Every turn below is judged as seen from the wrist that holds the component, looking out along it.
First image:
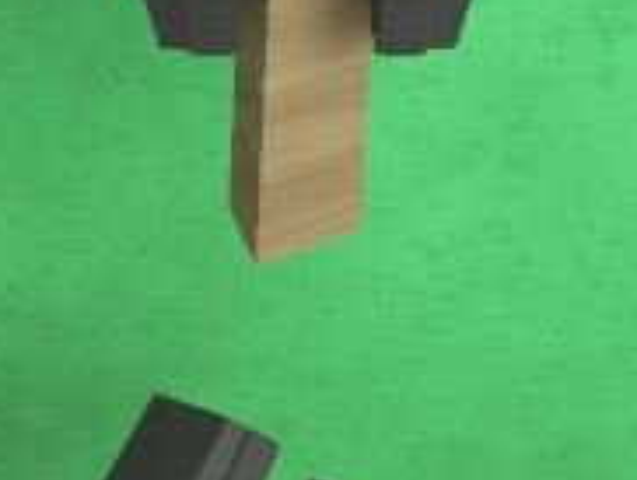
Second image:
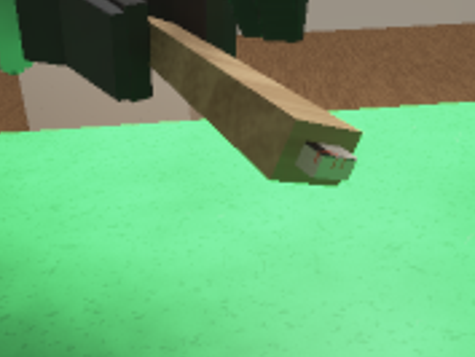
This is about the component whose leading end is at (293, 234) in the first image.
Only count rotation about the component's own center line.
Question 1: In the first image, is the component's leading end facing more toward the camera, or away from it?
away
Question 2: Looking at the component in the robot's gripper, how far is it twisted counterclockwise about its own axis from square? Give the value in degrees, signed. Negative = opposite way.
+24
